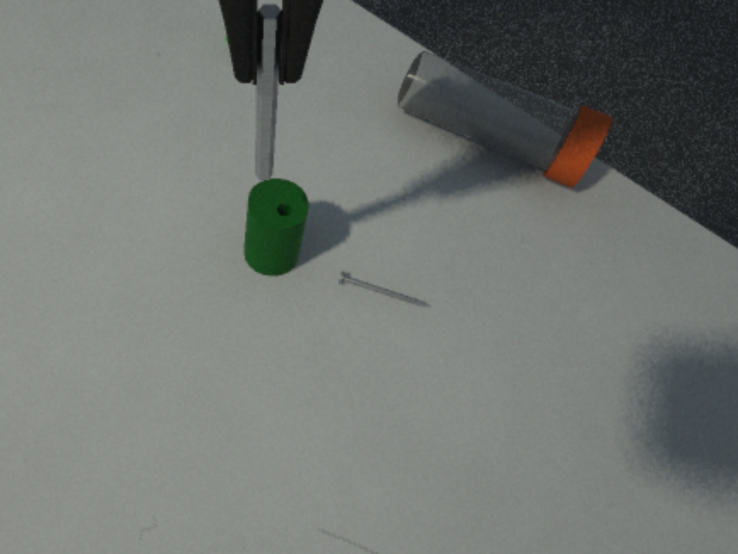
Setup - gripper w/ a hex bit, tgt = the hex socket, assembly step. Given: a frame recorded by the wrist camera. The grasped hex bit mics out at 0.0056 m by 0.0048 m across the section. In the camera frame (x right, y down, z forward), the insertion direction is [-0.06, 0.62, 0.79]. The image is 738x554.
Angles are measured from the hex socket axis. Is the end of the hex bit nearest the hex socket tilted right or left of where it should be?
right
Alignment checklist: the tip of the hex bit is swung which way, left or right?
right
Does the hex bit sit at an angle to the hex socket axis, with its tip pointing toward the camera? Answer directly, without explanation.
no
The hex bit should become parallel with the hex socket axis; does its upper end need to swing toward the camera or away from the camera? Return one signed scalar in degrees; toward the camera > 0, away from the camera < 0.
-10
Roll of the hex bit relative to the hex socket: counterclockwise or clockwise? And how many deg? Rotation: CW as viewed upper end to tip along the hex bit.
Can't tell exactly from this view: probably between 7° clockwise and 25° counterclockwise. I'd look again from closer, or from another side.
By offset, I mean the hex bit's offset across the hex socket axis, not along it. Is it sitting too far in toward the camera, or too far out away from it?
Too far in toward the camera
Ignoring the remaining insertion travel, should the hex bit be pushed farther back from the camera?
Yes.
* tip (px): (263, 174)
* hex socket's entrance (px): (284, 210)
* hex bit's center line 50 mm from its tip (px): (268, 62)
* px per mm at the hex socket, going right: 2.9
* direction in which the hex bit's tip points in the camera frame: [0.00, 0.47, 0.88]
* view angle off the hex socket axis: 40°
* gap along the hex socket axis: 24 mm
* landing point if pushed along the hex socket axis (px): (258, 222)
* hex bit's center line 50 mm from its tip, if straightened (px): (278, 38)
